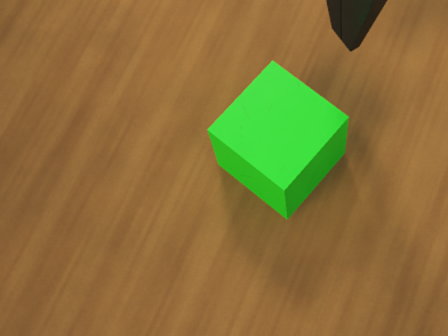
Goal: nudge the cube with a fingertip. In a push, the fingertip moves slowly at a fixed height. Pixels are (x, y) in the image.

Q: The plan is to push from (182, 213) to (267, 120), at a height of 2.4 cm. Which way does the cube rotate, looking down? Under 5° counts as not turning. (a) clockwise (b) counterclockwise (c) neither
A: a
